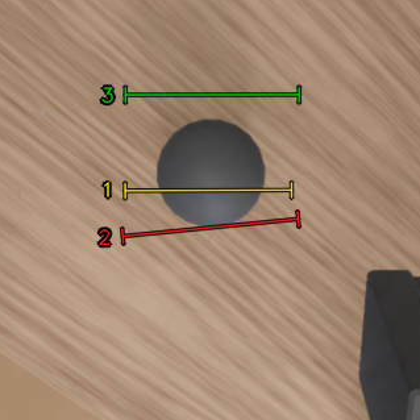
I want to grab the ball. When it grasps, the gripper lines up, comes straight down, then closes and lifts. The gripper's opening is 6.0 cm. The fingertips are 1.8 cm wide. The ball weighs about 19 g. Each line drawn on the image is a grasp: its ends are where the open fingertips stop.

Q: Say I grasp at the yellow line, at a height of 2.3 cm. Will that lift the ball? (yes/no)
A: yes
